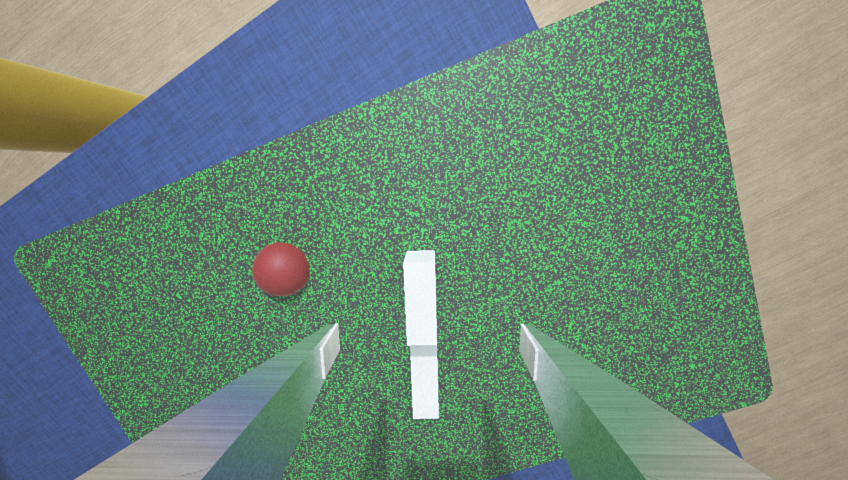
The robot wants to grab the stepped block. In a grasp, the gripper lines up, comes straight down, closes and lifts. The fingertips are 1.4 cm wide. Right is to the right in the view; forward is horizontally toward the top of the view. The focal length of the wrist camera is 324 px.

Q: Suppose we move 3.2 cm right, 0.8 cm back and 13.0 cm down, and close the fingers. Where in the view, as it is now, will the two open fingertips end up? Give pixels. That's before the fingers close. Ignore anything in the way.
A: (419, 270) and (518, 270)

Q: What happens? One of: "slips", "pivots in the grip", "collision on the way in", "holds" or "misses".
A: collision on the way in

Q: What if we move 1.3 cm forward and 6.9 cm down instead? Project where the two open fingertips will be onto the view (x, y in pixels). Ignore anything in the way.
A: (367, 267) and (494, 267)

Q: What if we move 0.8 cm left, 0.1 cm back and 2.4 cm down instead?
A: (337, 315) and (493, 315)

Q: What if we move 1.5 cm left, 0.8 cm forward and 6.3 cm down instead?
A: (342, 276) and (472, 276)

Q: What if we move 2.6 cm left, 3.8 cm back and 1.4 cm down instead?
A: (302, 387) and (459, 388)

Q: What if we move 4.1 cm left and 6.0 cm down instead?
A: (302, 290) and (432, 290)

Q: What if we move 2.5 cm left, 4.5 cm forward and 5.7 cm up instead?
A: (182, 290) and (493, 291)

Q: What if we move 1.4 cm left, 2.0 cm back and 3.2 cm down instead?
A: (333, 340) and (479, 341)

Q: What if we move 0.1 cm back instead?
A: (339, 339) and (519, 340)
